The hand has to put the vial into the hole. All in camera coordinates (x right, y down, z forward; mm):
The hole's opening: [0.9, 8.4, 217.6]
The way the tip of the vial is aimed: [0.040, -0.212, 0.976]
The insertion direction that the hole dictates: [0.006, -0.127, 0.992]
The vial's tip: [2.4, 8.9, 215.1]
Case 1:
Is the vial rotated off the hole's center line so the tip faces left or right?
Right
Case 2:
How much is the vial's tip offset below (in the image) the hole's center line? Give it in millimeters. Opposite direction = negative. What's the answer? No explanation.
0
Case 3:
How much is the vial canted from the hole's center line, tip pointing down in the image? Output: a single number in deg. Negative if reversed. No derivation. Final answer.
-5.0
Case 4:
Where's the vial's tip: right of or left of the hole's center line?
Right
